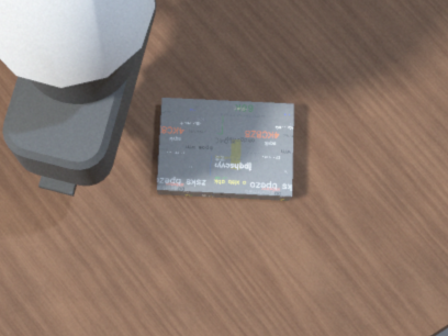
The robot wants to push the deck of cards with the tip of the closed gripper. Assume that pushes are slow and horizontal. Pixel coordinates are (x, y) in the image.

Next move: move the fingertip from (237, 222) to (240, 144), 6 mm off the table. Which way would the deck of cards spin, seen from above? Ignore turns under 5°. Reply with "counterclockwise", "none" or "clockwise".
counterclockwise
